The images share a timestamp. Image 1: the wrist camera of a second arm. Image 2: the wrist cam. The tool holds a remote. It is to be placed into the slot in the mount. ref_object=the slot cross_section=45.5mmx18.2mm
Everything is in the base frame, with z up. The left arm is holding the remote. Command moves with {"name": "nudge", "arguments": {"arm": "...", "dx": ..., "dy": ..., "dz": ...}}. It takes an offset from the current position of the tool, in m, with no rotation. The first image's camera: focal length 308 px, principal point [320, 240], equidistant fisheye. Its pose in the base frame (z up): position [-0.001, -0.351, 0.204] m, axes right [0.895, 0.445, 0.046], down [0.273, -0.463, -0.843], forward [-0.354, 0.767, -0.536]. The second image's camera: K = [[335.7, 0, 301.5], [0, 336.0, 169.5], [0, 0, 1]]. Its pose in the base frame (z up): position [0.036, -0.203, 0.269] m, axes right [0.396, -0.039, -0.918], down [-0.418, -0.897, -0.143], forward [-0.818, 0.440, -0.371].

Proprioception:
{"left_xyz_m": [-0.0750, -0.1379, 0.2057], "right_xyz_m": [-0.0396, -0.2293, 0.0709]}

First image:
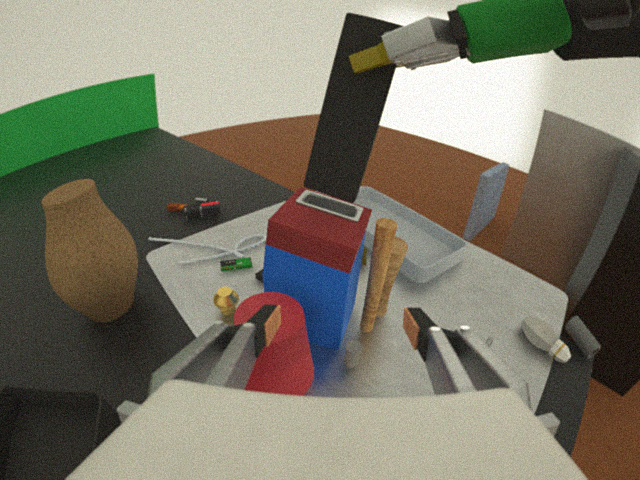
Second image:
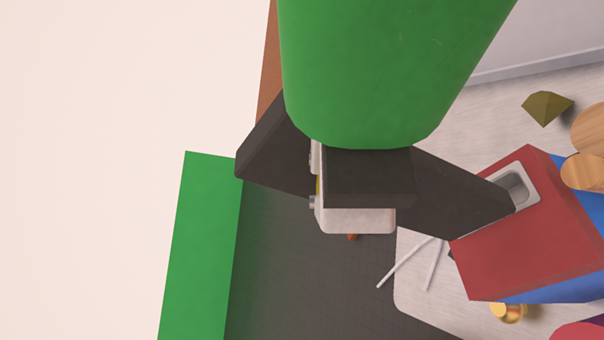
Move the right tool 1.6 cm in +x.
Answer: {"name": "nudge", "arguments": {"arm": "right", "dx": 0.0160, "dy": 0.0000, "dz": 0.0000}}
